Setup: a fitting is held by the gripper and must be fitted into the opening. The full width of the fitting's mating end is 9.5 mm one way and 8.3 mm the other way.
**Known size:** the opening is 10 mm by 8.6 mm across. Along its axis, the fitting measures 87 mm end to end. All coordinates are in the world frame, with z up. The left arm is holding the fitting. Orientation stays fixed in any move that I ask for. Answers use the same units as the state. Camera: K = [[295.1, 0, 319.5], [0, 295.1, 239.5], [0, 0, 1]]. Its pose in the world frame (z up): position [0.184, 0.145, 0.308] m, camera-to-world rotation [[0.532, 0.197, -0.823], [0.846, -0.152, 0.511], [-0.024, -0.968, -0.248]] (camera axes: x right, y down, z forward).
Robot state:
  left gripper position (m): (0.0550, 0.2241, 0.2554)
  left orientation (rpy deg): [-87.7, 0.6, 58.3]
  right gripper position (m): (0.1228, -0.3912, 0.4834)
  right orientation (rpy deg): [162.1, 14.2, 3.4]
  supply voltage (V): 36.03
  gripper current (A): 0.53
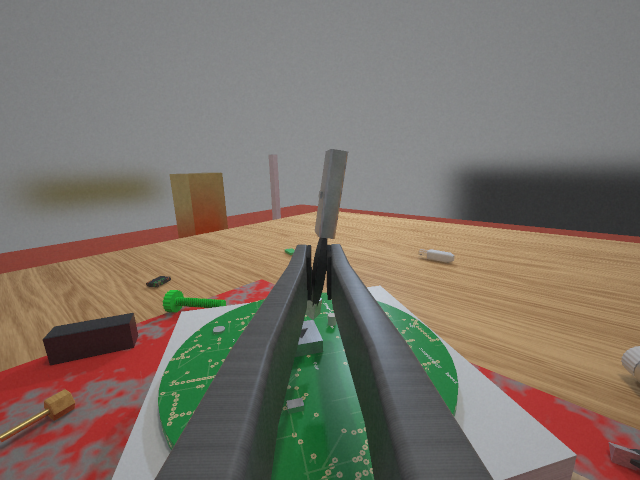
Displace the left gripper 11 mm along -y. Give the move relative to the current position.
(0.0000, -0.0110, 0.0000)
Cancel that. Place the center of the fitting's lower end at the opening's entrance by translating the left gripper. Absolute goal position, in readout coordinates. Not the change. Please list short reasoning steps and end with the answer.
Now at (0.0550, 0.2241, 0.2554)
Move by (-0.0089, -0.0034, -0.0135)
x: 0.0550 - 0.0089 = 0.0461
y: 0.2241 - 0.0034 = 0.2207
z: 0.2554 - 0.0135 = 0.2419
=> (0.0461, 0.2207, 0.2419)
